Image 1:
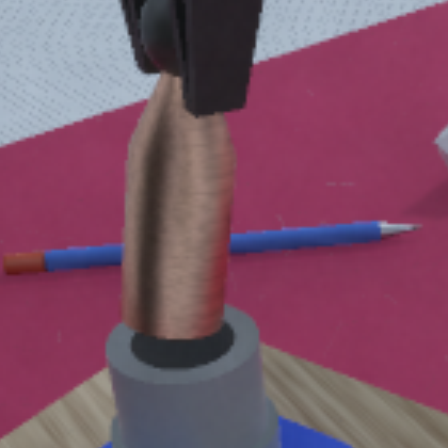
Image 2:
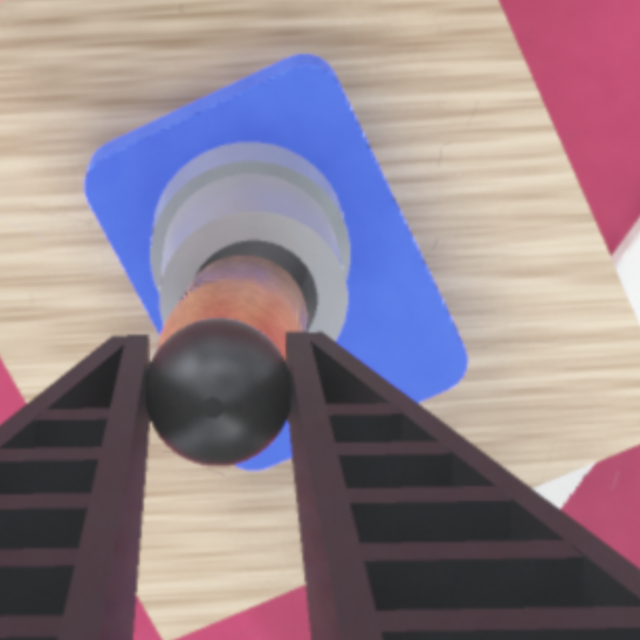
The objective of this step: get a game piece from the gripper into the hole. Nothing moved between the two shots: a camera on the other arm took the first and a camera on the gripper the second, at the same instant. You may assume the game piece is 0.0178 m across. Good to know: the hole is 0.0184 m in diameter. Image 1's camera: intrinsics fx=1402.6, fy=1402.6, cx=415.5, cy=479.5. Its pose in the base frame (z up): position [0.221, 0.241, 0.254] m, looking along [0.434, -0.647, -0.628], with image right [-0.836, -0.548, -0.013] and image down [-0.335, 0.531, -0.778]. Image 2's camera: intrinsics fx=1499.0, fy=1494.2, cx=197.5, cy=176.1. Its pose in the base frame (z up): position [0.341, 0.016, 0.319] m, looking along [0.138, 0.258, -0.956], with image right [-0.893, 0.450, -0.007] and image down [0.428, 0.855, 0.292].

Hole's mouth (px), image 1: (182, 340)
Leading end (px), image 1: (171, 321)
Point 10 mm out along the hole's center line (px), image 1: (175, 291)
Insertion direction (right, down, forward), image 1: [0.01, 0.78, 0.63]
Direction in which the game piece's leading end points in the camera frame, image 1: [-0.14, 0.87, 0.47]
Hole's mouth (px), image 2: (253, 300)
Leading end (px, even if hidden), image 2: (244, 317)
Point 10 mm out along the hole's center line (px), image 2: (255, 327)
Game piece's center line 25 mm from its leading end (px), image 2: (232, 349)
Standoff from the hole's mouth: 4 mm
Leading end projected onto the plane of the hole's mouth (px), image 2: (243, 307)
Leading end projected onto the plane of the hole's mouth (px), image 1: (174, 338)

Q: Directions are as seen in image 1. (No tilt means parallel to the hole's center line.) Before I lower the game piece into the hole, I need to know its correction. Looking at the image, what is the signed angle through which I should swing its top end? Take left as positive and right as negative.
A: 10.9°

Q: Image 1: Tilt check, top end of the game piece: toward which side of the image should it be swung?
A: Left

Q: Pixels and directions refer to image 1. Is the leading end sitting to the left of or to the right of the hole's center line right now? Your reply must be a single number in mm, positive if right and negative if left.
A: -1

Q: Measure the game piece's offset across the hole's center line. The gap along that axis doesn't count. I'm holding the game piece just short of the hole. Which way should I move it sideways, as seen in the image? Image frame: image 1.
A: Right.

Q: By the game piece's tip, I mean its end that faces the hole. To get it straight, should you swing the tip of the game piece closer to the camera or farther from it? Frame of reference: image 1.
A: farther

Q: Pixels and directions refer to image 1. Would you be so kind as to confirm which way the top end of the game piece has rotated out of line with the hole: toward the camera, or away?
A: Away

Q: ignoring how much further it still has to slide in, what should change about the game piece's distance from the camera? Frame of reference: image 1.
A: make it closer

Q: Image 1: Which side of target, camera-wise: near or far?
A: Far.

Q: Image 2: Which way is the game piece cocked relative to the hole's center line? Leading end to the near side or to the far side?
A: Far side

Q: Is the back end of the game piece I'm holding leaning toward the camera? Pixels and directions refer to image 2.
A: Yes.

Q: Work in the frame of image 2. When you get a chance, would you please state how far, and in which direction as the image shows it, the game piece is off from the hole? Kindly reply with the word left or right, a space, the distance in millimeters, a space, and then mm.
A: left 2 mm
